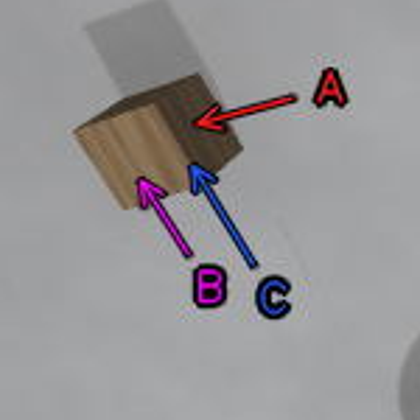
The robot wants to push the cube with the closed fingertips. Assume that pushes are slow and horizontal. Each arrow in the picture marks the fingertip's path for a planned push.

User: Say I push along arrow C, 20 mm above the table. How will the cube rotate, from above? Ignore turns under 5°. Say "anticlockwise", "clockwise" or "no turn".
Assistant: anticlockwise
